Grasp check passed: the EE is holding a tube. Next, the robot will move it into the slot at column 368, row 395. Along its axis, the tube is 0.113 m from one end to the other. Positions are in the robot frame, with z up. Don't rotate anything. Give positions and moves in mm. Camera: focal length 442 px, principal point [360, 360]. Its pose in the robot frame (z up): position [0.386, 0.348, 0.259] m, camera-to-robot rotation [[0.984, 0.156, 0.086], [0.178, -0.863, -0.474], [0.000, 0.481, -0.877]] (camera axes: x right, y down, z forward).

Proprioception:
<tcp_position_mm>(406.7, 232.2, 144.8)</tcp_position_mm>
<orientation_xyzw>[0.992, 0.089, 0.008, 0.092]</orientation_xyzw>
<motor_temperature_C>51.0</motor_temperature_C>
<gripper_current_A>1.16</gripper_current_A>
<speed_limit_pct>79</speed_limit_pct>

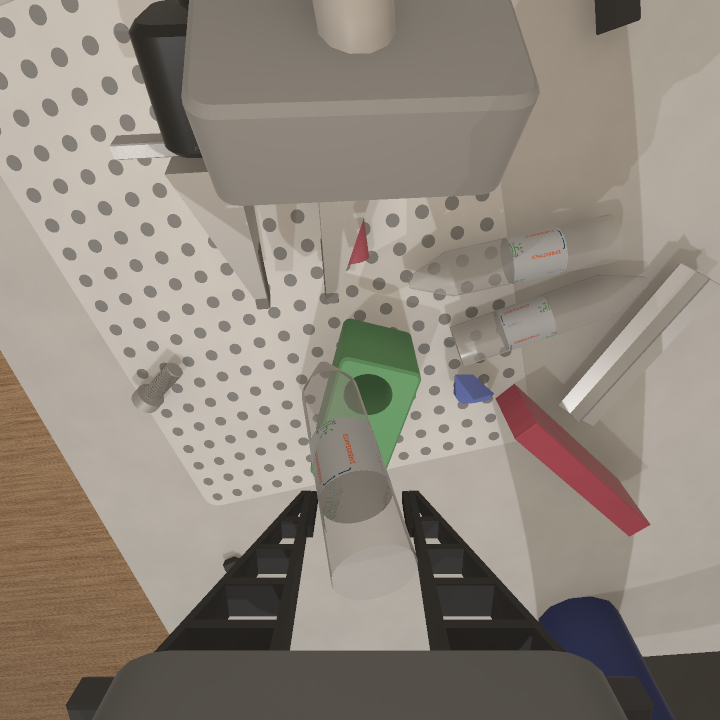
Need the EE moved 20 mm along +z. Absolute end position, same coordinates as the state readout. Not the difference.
(406.7, 232.2, 164.8)

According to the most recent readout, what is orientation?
[0.992, 0.089, 0.008, 0.092]
